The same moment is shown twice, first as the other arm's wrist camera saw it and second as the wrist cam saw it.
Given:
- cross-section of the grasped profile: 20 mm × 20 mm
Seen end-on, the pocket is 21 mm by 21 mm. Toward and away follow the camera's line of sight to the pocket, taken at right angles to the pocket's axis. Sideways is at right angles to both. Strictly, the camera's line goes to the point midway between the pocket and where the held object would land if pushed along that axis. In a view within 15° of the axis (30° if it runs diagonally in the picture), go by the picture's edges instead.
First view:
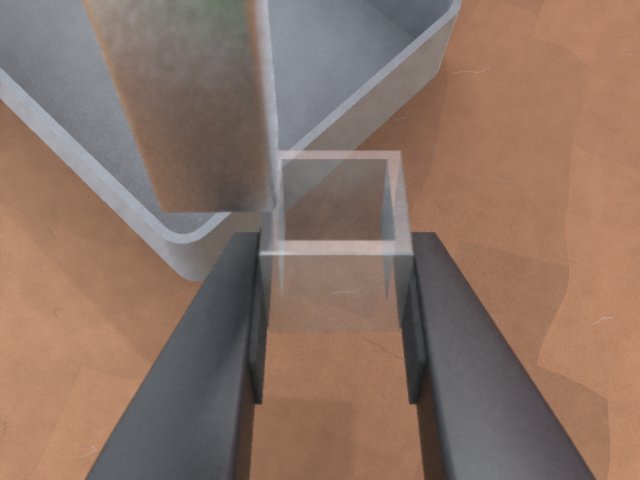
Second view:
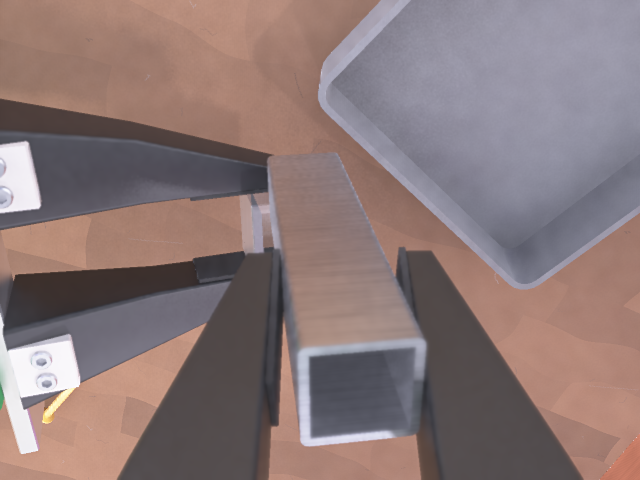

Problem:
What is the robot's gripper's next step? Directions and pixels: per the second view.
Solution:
Swing the grasped profile's rear end 7 degrees right and 4 degrees farther from the camera, pivoting on its tip. Move the grasped profile 9.7 mm left and 18.1 mm farther from the camera. Then push it straight in.

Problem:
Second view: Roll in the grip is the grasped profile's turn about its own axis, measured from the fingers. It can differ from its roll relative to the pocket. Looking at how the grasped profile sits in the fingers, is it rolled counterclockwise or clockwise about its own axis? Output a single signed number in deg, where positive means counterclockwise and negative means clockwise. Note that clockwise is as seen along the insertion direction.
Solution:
0
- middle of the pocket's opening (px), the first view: [335, 197]
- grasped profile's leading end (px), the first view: [221, 166]
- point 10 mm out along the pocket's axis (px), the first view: [336, 157]
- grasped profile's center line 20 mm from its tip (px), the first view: [204, 83]
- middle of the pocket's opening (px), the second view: [296, 241]
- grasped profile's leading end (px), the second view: [303, 187]
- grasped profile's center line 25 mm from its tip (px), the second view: [314, 225]
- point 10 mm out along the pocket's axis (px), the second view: [304, 256]
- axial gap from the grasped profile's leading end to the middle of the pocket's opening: 7.2 mm
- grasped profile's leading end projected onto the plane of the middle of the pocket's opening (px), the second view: [298, 178]
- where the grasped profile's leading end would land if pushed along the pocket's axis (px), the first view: [226, 194]
